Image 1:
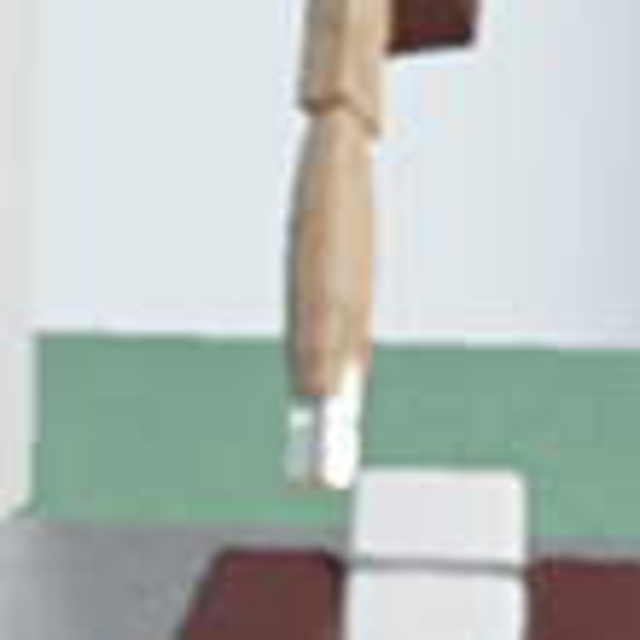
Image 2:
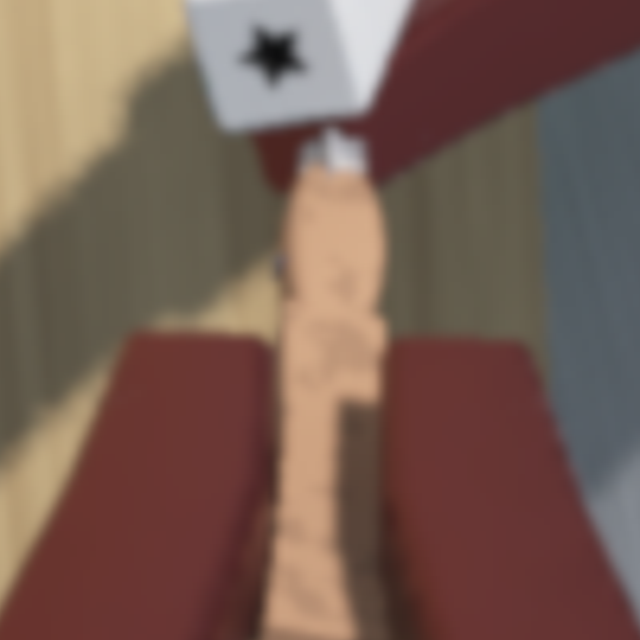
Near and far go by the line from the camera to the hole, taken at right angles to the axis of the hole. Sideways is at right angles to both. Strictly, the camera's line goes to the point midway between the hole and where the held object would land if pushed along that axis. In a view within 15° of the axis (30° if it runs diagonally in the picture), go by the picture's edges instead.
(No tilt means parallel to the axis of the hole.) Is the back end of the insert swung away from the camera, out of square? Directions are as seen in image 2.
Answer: No

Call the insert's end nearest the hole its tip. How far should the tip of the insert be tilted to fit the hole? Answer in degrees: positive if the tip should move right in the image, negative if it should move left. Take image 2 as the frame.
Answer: +8°

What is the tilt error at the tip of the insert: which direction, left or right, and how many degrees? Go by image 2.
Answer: Left, 8°

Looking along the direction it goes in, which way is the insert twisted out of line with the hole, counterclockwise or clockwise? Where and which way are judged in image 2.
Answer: It's twisted 27° clockwise out of line.

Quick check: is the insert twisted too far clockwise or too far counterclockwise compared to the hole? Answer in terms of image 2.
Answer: clockwise

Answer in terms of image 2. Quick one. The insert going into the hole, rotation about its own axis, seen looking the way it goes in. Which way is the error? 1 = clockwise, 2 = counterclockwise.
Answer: 1

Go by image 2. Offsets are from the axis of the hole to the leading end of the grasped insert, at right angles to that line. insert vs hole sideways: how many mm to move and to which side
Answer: 6.4 mm, left

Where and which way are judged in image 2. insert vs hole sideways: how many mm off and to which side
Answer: 6.4 mm, right

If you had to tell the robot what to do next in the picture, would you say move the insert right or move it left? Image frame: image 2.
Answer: I'd say move it left.

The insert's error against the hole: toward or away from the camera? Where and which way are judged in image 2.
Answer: Away
